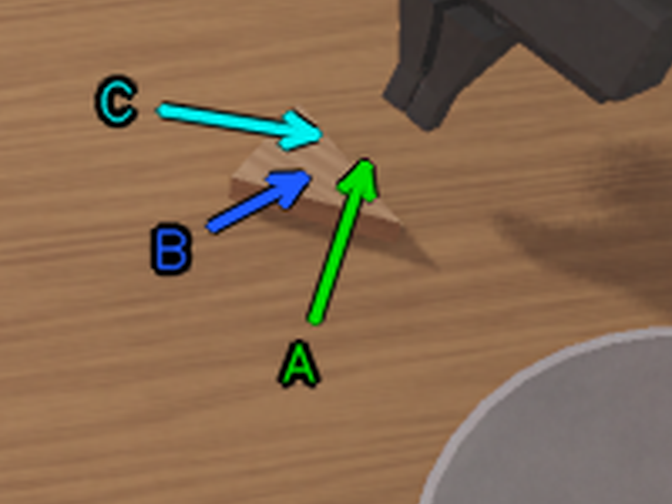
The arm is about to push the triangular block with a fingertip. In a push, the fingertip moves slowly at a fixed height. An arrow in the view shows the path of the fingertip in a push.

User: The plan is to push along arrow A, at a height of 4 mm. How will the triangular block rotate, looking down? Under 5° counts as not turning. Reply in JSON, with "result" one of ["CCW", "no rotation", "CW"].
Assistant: {"result": "CCW"}
